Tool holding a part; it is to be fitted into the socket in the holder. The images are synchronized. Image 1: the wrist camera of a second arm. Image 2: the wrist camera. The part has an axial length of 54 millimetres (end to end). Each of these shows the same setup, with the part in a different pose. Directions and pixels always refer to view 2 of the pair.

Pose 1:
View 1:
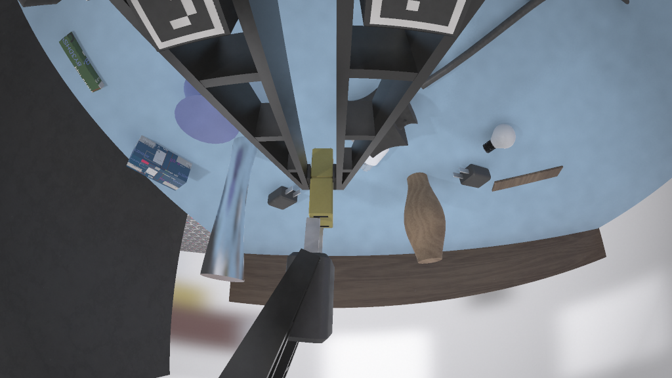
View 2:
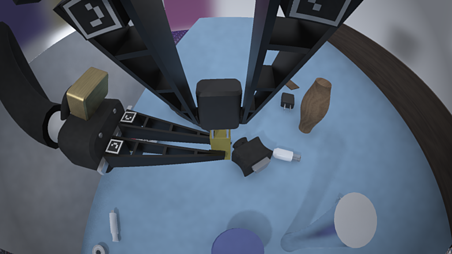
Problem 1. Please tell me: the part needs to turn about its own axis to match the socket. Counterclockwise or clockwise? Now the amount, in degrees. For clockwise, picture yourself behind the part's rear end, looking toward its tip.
Clockwise, 4 degrees

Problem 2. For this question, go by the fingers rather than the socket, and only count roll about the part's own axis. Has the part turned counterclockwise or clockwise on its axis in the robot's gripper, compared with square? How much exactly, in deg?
Counterclockwise, 3 degrees
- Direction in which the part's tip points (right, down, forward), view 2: [-0.01, 0.65, 0.76]

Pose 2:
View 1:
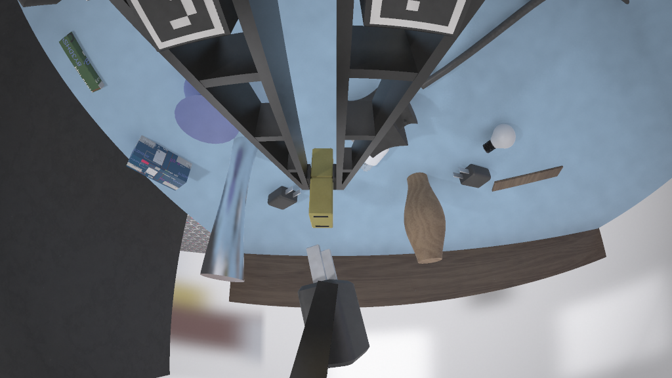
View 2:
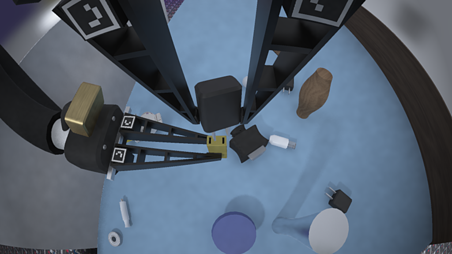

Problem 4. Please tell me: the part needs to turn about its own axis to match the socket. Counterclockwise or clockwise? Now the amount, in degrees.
Clockwise, 22 degrees

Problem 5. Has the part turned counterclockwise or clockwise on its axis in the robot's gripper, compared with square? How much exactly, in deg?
Counterclockwise, 22 degrees
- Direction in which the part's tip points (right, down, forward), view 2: [0.01, 0.67, 0.74]

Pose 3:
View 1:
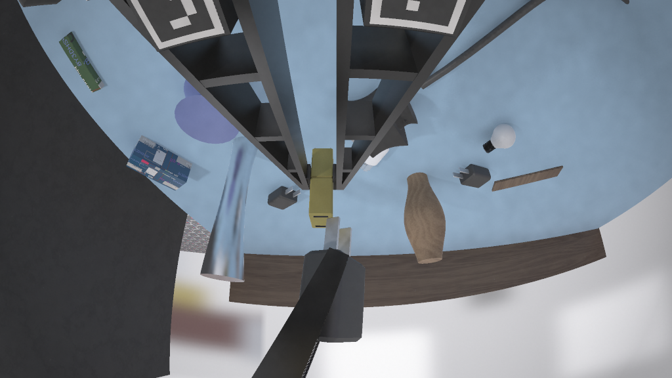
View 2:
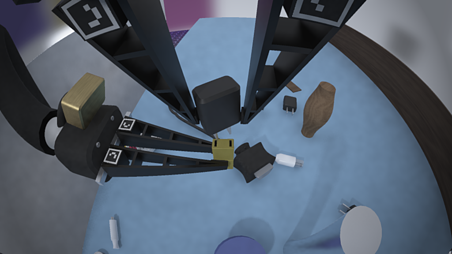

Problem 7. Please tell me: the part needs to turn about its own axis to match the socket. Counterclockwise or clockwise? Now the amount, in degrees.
Clockwise, 28 degrees

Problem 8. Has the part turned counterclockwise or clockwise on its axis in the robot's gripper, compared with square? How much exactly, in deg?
Counterclockwise, 28 degrees
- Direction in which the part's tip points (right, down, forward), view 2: [0.07, 0.61, 0.79]

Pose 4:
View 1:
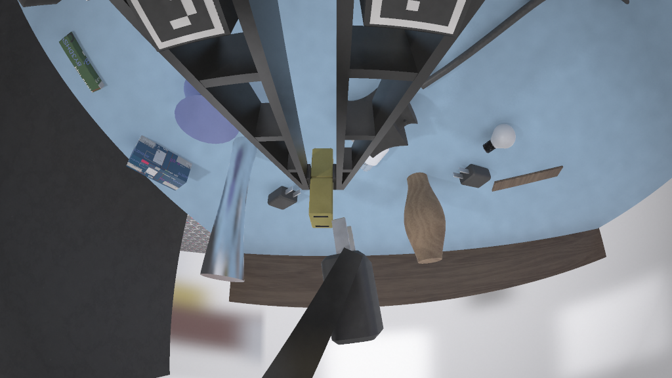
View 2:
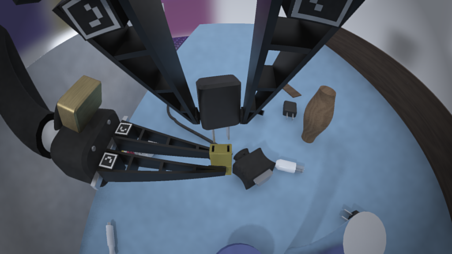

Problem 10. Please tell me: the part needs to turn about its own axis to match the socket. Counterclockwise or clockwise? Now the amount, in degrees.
Clockwise, 16 degrees

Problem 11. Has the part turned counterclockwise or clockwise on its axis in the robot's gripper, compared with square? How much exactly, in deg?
Counterclockwise, 16 degrees
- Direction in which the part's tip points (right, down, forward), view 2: [0.02, 0.79, 0.61]

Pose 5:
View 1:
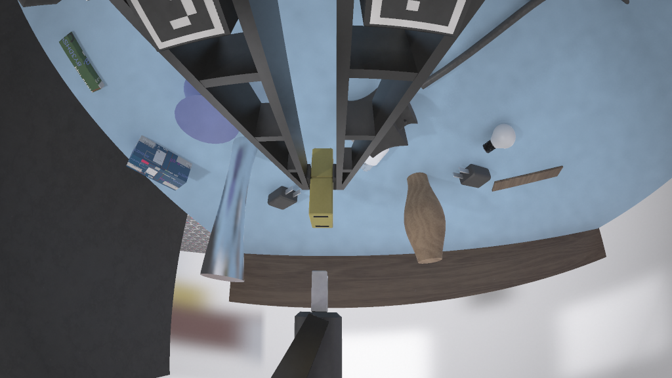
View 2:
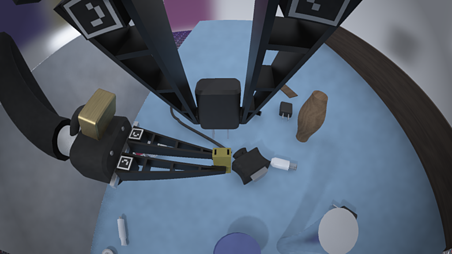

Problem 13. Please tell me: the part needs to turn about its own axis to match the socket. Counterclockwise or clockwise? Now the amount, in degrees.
0 degrees

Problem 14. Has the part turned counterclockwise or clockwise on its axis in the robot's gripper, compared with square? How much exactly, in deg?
0 degrees
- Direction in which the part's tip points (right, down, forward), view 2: [0.01, 0.67, 0.74]
